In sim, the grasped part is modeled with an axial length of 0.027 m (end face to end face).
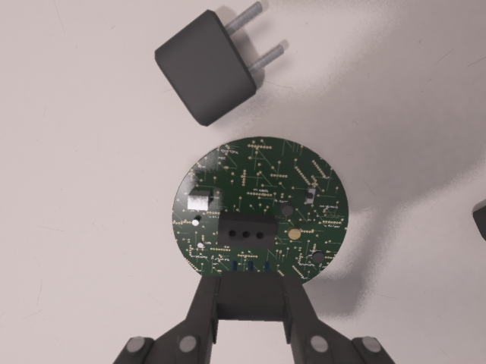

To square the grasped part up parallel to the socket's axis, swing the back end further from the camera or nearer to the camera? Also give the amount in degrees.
1.0 degrees nearer

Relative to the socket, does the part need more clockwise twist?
Yes.

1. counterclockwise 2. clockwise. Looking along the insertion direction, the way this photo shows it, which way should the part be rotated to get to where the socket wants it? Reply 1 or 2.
2

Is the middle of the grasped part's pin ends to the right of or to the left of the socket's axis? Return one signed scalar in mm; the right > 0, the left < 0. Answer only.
1.5

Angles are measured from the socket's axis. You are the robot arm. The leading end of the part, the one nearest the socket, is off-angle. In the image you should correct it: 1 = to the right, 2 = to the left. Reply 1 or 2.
2

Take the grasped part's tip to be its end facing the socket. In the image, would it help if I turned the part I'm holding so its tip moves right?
No

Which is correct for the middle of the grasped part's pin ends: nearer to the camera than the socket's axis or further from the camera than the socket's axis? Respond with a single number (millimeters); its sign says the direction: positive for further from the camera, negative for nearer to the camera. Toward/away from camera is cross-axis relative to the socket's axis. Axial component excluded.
4.2
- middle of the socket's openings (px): (246, 234)
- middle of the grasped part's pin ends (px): (250, 263)
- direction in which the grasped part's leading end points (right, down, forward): [0.03, -0.33, 0.94]
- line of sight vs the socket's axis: 31.7 degrees
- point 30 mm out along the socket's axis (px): (247, 271)
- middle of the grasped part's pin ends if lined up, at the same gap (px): (247, 256)
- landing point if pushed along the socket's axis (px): (249, 241)
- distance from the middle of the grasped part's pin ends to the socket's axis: 4.5 mm
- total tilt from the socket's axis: 2.1 degrees
